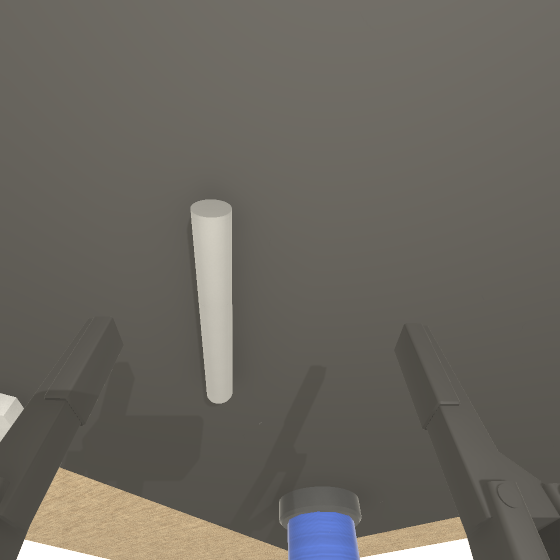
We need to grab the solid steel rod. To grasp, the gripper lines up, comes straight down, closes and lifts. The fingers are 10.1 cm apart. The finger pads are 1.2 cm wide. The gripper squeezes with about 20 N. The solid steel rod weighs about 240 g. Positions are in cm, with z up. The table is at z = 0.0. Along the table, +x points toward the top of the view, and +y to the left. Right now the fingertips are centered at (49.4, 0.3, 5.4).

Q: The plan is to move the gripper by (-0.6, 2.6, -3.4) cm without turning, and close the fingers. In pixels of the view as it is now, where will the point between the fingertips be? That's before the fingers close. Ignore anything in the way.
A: (207, 287)

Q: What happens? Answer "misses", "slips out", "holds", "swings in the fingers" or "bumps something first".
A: misses

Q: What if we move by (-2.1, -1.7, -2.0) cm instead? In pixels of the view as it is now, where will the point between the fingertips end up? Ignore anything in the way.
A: (301, 332)

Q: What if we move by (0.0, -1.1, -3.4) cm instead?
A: (288, 277)

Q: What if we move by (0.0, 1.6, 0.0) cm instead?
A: (216, 334)

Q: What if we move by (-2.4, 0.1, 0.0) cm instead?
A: (260, 373)

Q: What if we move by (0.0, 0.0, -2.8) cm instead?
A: (263, 286)

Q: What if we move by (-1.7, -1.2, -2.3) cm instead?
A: (289, 320)

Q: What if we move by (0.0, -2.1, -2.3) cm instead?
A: (312, 294)
